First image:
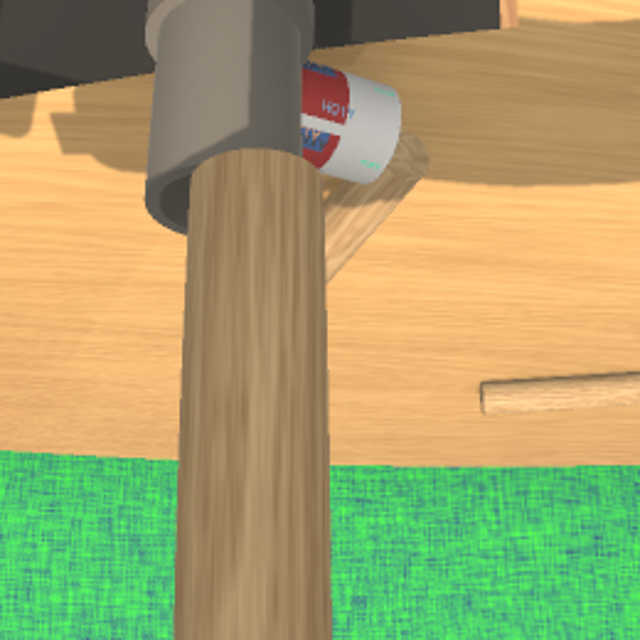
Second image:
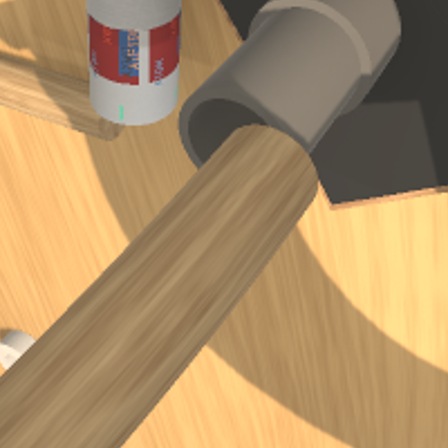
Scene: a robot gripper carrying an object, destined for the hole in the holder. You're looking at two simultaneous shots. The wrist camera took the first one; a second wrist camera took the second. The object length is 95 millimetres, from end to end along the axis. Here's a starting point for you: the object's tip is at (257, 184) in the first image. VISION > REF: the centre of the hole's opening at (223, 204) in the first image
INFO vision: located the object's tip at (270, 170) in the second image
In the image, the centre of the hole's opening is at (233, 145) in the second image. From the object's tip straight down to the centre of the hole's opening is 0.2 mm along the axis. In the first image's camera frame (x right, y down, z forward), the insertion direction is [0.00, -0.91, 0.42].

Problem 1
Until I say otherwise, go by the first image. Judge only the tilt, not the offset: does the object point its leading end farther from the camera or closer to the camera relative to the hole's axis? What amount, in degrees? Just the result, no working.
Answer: 0°
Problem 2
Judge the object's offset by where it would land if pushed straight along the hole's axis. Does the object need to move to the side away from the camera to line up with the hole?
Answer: Yes
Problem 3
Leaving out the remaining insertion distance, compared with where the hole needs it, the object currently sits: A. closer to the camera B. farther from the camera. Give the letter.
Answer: A
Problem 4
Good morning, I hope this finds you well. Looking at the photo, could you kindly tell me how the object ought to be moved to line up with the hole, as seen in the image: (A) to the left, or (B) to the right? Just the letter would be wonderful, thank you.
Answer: A
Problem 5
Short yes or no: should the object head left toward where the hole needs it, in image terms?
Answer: Yes
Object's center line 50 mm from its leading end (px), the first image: (252, 596)
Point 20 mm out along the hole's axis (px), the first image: (219, 349)
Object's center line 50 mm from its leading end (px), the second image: (71, 401)
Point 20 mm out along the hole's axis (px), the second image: (164, 222)
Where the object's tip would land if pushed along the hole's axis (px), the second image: (270, 169)
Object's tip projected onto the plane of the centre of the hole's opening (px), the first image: (257, 183)
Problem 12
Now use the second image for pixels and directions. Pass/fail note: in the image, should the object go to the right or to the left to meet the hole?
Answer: To the left
